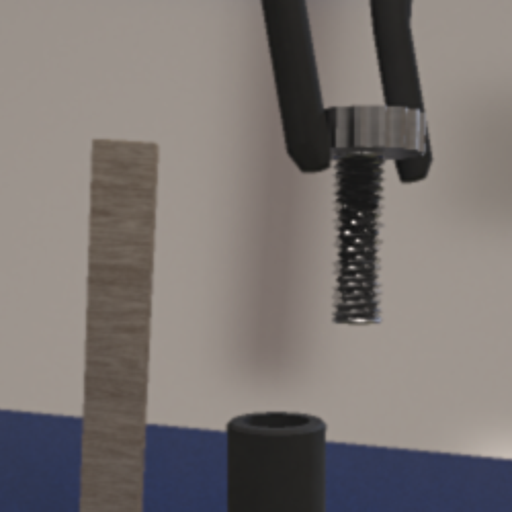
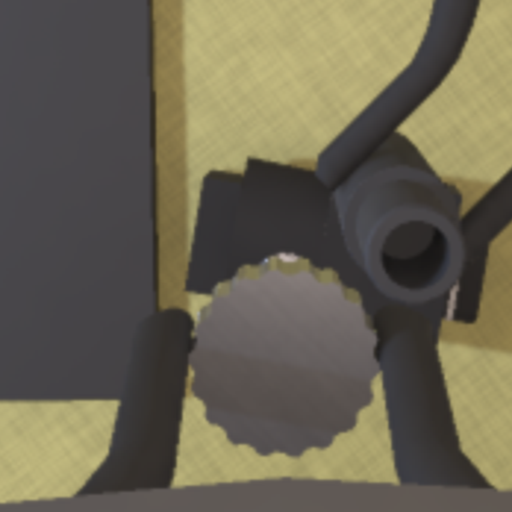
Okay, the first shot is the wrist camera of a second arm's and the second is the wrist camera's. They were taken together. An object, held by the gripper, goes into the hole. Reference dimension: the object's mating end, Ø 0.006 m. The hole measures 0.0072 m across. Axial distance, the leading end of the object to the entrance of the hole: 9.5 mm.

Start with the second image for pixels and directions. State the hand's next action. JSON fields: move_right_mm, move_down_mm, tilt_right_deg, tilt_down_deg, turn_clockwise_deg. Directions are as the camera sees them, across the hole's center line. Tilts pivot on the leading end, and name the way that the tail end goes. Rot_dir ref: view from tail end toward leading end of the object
{"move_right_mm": 13.6, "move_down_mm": -0.3, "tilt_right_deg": 0, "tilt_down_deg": 0, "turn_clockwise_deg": 0}
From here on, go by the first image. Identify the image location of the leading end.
[356, 322]
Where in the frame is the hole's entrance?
[276, 420]
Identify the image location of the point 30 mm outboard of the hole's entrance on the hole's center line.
[276, 123]
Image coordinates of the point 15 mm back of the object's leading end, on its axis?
[358, 188]
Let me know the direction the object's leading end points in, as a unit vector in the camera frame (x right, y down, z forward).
[0.00, 0.98, 0.18]
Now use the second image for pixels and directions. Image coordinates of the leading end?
[283, 283]
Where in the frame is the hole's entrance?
[415, 255]
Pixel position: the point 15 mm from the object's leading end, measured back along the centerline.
[283, 332]
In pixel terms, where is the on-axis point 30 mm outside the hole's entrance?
[460, 349]
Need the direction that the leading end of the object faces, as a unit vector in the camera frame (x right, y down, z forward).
[-0.02, -0.06, 1.00]
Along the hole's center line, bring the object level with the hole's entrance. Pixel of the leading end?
[283, 259]
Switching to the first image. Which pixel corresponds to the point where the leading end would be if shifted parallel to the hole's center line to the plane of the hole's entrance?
[355, 403]
